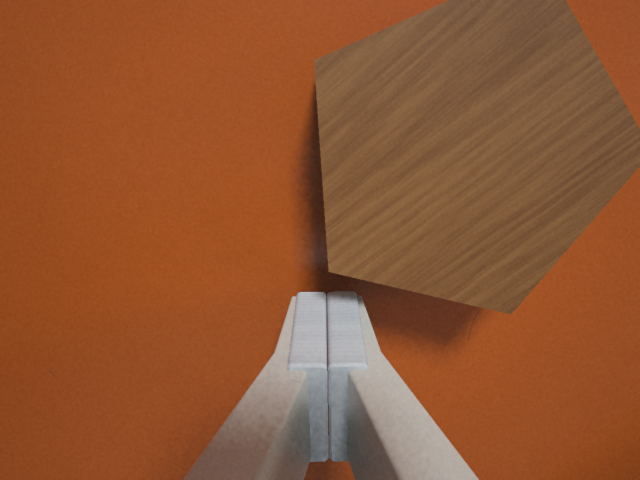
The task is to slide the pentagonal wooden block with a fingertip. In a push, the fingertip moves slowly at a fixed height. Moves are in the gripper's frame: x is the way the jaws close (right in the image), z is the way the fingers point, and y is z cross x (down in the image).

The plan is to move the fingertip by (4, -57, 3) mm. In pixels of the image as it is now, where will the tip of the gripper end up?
(340, 116)

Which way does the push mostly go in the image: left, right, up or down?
up

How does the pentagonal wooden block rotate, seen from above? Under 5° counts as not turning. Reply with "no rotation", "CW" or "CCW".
CW
